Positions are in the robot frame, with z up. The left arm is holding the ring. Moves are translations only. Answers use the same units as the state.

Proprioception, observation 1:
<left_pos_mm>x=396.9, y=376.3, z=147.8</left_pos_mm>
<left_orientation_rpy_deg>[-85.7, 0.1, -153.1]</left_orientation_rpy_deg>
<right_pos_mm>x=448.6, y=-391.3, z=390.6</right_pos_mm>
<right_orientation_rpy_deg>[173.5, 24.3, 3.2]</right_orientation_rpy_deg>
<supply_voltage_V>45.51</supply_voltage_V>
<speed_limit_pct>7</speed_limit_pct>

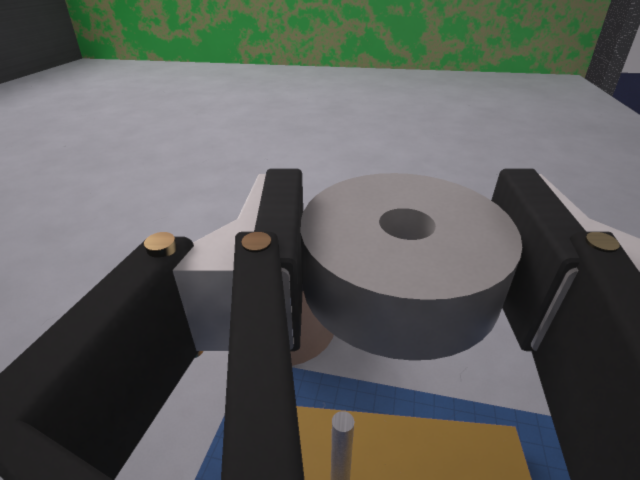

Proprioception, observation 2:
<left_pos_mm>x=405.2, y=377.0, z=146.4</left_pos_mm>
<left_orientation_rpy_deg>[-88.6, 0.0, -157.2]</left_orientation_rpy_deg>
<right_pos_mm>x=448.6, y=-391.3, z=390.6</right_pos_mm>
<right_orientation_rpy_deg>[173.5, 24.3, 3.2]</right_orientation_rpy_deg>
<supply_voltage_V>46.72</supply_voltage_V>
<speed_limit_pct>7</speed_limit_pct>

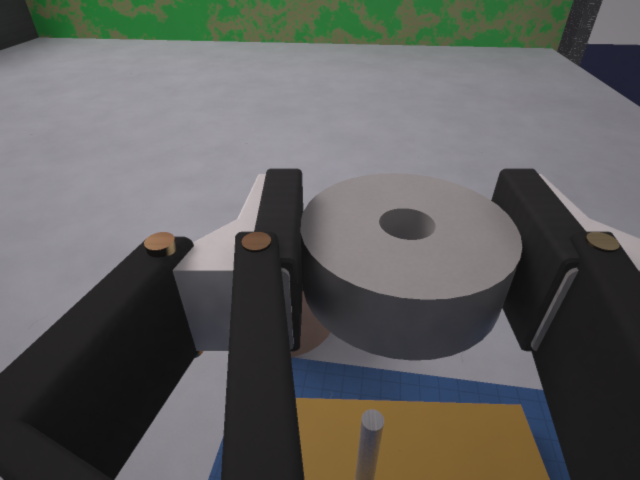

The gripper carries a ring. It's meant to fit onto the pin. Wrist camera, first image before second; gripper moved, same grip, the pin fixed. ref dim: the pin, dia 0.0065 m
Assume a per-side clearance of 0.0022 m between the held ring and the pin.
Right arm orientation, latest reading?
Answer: [173.5, 24.3, 3.2]

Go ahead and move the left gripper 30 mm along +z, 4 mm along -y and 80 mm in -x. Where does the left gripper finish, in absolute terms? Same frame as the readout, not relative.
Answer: x=325.2, y=373.0, z=176.4

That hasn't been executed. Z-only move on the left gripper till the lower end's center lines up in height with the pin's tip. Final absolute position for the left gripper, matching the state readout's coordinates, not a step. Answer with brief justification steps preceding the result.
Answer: Now at x=405.2, y=377.0, z=146.4
Move by x=0.0, y=0.0, z=-52.6
x: 405.2 + 0.0 = 405.2
y: 377.0 + 0.0 = 377.0
z: 146.4 - 52.6 = 93.8
=> x=405.2, y=377.0, z=93.8
